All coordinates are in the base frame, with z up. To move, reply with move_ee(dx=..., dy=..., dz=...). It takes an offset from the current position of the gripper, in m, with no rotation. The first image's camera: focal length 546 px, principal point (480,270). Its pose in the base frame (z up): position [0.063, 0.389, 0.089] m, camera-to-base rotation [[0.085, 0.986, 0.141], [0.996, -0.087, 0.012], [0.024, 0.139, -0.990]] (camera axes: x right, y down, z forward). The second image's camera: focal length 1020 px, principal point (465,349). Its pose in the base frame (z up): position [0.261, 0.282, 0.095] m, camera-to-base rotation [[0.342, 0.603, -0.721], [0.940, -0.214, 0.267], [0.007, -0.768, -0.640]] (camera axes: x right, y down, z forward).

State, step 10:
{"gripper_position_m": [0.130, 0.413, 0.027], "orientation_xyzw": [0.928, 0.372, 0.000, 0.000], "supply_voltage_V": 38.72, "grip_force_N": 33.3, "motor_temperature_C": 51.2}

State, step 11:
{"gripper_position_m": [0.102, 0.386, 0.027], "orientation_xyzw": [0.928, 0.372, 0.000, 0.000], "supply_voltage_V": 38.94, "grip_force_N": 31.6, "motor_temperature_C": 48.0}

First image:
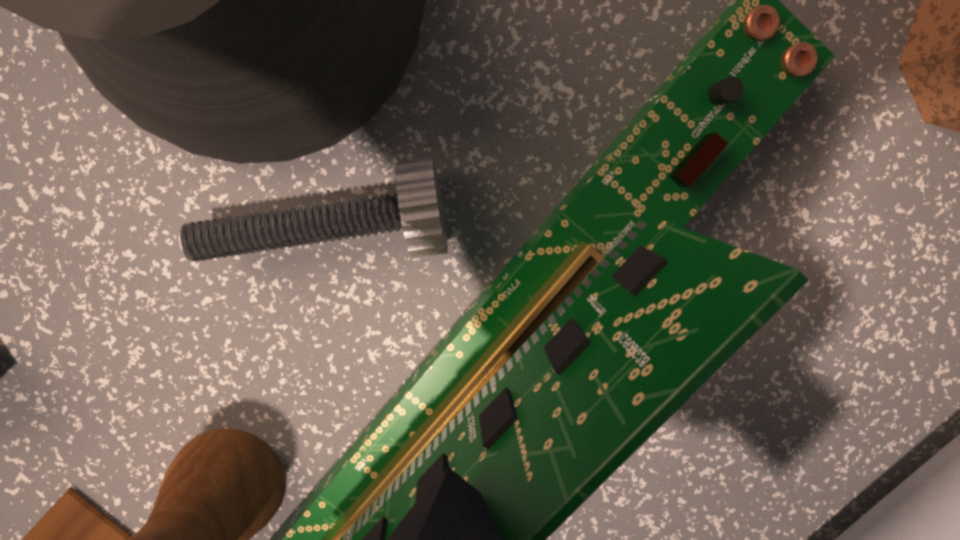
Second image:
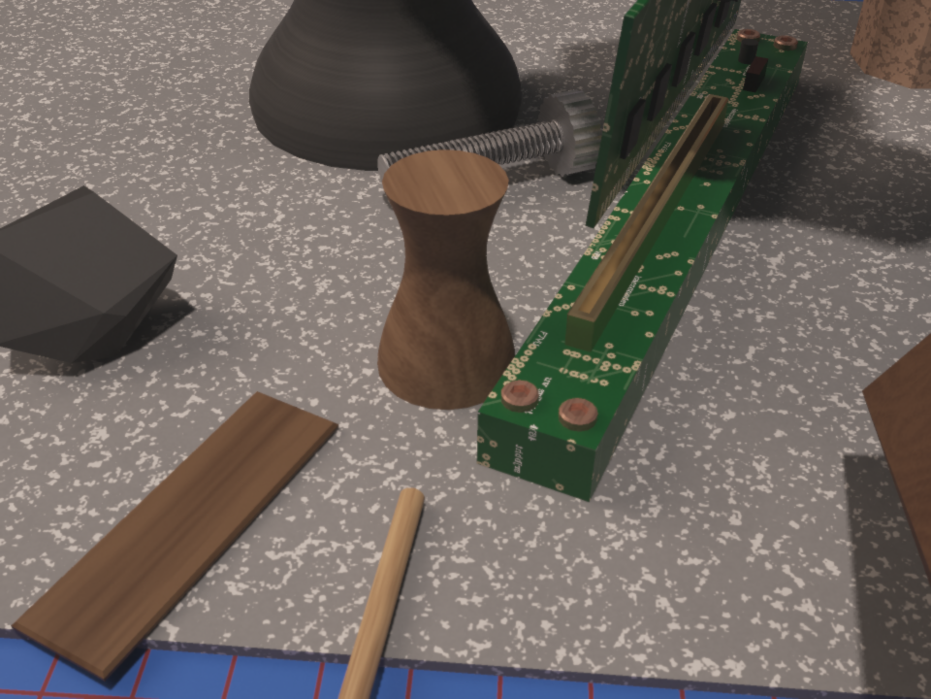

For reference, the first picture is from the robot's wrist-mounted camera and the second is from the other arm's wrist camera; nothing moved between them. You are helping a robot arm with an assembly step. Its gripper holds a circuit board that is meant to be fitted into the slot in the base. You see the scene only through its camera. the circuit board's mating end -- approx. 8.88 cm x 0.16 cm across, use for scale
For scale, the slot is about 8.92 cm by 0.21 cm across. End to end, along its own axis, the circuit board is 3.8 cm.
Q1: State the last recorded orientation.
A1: [0.928, 0.372, 0.000, 0.000]

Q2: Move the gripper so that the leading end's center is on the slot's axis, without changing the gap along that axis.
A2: move_ee(dx=0.009, dy=-0.005, dz=0.000)

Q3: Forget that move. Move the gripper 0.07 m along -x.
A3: move_ee(dx=-0.070, dy=0.000, dz=0.000)
